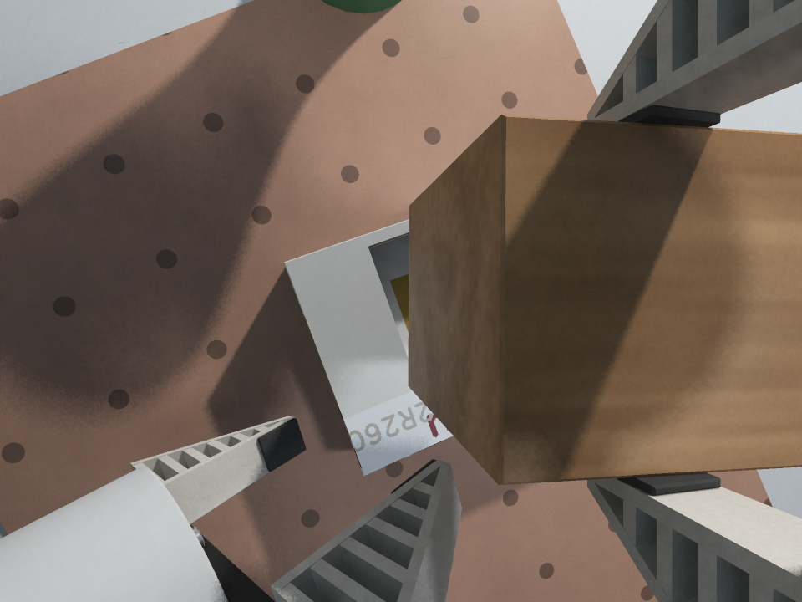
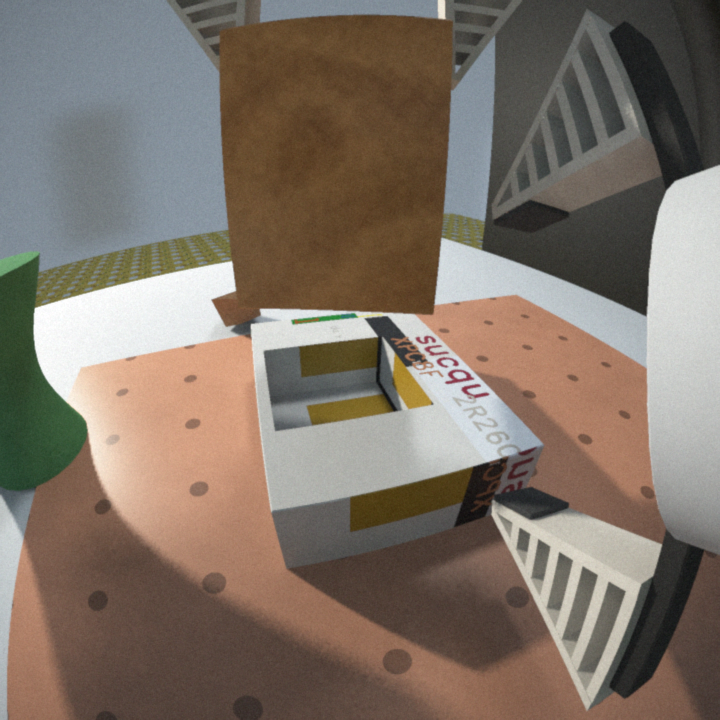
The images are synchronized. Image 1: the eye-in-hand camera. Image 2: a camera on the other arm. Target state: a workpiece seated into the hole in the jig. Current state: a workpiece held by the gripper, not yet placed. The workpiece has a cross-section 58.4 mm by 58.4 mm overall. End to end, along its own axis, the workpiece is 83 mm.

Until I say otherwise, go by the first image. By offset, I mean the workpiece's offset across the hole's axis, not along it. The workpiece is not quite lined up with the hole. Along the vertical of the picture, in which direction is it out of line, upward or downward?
Downward
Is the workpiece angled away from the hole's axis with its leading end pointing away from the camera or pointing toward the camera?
Away
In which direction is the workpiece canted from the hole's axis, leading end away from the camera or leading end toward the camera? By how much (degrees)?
Away, 3 deg
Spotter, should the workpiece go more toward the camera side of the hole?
No
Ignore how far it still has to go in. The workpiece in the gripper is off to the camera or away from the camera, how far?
To the camera, 1.7 mm.
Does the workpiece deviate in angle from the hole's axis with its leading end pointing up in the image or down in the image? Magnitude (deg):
0 deg
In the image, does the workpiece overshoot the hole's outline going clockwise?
Yes.
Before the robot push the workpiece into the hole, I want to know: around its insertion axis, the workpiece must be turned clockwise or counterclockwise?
Counterclockwise
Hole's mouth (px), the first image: (457, 290)
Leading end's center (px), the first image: (493, 296)
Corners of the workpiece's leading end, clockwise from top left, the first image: (408, 206), (575, 211), (574, 381), (407, 385)
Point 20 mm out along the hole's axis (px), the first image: (474, 290)
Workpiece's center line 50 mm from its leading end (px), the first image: (569, 298)
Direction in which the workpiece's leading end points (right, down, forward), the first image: [-0.15, -0.02, 0.99]
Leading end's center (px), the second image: (343, 277)
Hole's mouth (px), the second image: (338, 374)
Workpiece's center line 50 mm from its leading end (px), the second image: (343, 135)
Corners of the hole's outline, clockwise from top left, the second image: (263, 350), (382, 336), (434, 404), (274, 431)
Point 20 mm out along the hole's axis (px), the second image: (338, 331)
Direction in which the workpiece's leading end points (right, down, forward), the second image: [-0.01, 0.84, 0.54]
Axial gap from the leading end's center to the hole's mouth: 42.7 mm
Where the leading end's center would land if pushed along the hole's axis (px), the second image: (343, 377)
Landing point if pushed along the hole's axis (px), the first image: (453, 295)
